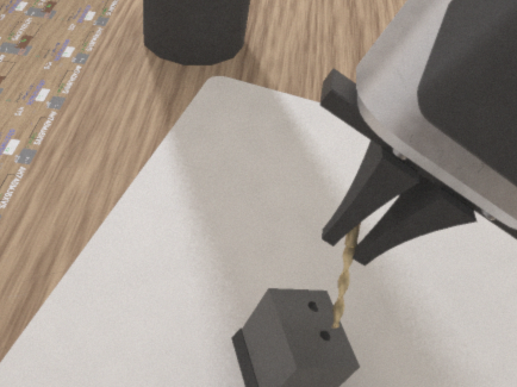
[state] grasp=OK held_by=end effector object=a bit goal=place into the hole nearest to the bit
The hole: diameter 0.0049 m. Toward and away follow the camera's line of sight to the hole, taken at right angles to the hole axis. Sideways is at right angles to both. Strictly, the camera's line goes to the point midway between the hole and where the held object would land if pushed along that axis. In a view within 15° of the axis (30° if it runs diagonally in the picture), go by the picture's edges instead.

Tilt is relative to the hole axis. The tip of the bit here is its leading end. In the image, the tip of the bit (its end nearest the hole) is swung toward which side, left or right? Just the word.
right

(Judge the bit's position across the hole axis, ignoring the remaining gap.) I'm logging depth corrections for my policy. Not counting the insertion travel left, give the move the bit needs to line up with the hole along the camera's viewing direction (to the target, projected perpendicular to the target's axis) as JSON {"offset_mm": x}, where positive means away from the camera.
{"offset_mm": -4.1}

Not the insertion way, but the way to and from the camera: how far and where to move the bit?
4.1 mm closer to the camera

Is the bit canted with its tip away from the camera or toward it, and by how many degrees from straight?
Tip toward the camera, 16°

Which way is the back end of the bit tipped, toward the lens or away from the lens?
Away from the lens
